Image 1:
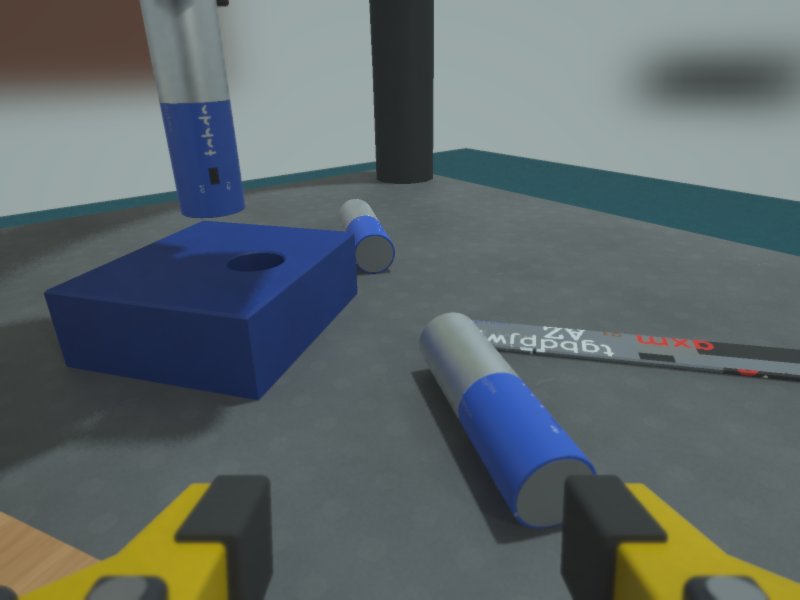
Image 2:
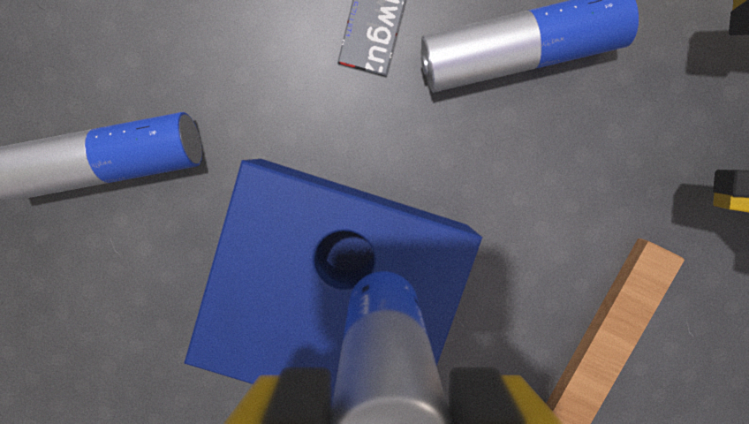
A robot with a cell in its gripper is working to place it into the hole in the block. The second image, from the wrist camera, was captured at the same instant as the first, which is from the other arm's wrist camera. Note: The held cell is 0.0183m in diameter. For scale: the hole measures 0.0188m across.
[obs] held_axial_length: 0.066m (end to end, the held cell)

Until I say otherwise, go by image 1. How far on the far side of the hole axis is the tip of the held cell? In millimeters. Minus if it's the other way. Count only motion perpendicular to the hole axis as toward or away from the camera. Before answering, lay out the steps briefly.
Image 1: tip at [213, 210], hole at [255, 260]
Image 2: tip at [383, 304], hole at [344, 260]
Let g be the gap along the axis, d the offset away from image 1's camera, and s the offset to the right in image 1
s ≈ -10.3 mm
In image 1 it looks 16.0 mm out along the axis: 0.94 g + 0.33 d + 0.01 s = 16.0
In image 2 it looks 13.3 mm across the axis (right is positive): -0.85 d - 0.53 s = 13.3
Solving: g = 20.4 mm, d = -9.2 mm
=> -9.2

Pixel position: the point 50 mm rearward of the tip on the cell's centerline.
[182, 20]

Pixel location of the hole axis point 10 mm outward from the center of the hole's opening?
[251, 231]

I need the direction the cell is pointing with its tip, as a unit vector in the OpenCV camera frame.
[0.02, 0.91, 0.41]

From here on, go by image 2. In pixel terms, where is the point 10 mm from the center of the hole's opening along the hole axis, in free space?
[341, 268]

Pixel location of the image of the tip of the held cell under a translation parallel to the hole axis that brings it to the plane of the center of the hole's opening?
[382, 283]

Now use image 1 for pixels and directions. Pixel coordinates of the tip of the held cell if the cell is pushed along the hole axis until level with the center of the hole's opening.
[224, 274]
